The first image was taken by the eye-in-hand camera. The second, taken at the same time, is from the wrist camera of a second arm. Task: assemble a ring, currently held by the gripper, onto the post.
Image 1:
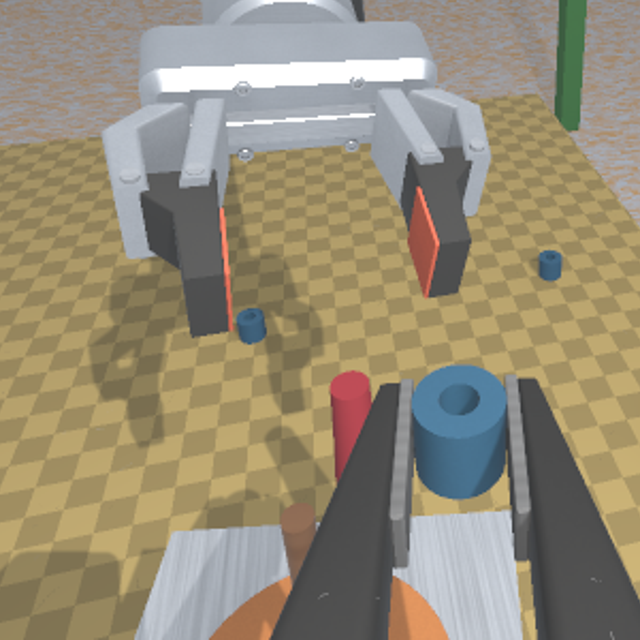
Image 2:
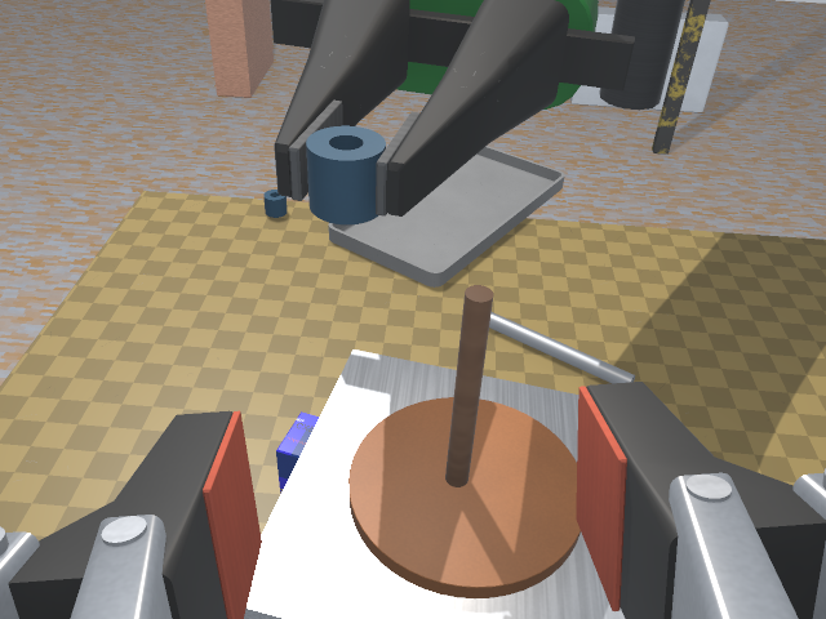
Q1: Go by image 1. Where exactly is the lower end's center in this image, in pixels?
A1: (460, 460)
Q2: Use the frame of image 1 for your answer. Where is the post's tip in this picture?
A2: (297, 517)
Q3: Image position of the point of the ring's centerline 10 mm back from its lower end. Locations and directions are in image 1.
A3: (459, 419)
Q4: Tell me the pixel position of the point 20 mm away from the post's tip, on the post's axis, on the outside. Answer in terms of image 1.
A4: (284, 442)
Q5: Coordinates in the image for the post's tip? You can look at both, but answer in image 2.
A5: (479, 293)
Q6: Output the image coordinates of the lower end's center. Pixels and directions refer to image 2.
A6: (347, 206)
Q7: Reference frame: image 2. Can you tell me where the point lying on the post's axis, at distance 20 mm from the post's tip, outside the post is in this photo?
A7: (488, 214)
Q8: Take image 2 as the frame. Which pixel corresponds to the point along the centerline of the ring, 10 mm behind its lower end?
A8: (346, 164)
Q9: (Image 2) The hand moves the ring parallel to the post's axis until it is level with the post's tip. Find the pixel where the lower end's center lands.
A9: (347, 264)
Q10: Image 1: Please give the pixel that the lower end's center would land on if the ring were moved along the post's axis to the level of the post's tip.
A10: (462, 516)
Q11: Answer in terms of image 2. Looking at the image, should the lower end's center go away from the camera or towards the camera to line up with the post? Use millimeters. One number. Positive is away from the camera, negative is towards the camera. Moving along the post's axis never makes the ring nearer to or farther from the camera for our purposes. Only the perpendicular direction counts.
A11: -8.7
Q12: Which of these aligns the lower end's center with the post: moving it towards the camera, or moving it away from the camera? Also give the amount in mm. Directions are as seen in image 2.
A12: 8.7 mm towards
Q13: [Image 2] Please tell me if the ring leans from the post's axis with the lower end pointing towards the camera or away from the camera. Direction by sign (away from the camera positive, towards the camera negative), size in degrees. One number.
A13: 0
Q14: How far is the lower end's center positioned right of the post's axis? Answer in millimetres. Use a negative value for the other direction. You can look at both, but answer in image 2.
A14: -29.8
